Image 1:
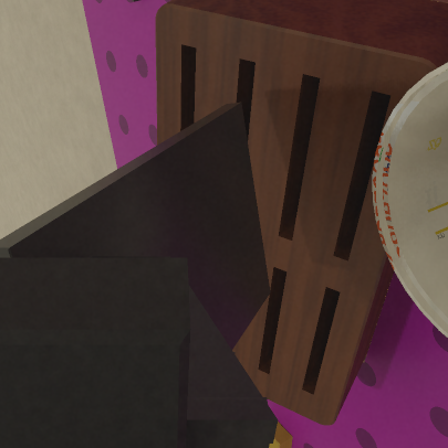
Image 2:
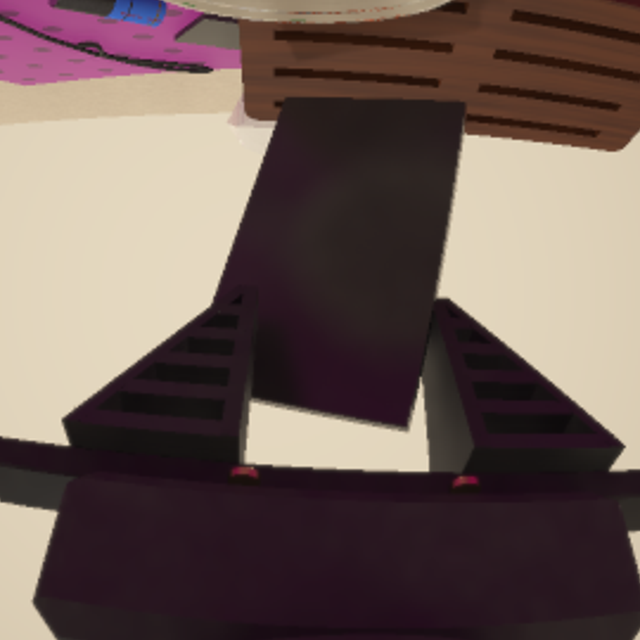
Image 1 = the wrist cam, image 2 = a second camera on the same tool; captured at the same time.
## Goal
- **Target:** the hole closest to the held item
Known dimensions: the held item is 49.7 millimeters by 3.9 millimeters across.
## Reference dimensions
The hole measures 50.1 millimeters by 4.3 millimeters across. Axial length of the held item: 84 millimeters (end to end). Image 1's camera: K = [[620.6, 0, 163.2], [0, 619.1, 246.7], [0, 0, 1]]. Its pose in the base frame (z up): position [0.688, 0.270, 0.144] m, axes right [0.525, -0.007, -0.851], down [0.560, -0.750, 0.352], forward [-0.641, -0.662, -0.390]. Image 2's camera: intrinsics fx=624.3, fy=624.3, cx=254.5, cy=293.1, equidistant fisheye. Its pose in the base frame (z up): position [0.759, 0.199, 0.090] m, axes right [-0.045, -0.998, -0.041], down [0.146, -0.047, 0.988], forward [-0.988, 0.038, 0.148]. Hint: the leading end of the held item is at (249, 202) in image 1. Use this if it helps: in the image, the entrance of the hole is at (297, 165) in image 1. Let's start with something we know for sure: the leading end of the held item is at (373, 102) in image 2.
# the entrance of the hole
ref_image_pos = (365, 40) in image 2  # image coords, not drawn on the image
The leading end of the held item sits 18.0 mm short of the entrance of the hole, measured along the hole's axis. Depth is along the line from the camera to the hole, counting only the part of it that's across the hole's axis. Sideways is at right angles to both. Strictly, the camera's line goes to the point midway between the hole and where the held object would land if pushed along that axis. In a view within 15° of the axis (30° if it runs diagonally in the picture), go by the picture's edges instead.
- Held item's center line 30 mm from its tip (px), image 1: (201, 252)
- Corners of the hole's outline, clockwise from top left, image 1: (302, 73), (320, 78), (292, 240), (278, 235)
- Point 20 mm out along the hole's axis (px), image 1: (264, 205)
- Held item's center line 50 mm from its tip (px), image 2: (330, 265)
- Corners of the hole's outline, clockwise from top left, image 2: (273, 30), (455, 43), (451, 53), (273, 40)
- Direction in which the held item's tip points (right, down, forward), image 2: [0.29, -0.88, 0.37]
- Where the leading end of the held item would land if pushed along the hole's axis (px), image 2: (371, 51)
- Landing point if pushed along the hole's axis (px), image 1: (279, 167)
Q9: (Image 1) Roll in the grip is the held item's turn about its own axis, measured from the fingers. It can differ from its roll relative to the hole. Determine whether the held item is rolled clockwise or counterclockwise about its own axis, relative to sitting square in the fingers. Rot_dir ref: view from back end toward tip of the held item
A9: Counterclockwise
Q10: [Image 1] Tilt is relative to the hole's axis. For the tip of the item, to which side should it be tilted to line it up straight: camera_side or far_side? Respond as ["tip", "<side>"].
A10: ["tip", "camera_side"]
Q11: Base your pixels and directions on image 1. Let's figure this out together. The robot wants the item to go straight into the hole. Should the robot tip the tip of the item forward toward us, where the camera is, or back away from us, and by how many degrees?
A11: Forward toward us, 14 degrees.
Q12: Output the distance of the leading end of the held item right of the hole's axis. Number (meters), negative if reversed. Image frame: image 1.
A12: -0.0033
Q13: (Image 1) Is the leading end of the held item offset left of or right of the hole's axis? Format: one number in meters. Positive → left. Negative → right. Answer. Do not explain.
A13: 0.0033
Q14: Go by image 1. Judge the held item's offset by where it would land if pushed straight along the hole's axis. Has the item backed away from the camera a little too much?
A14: Yes
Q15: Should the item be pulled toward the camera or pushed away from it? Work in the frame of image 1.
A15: pulled
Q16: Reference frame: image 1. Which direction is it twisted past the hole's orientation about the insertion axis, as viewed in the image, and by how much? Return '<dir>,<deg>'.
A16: counterclockwise,19
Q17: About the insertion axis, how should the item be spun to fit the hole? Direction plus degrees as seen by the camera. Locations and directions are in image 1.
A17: CW 19°
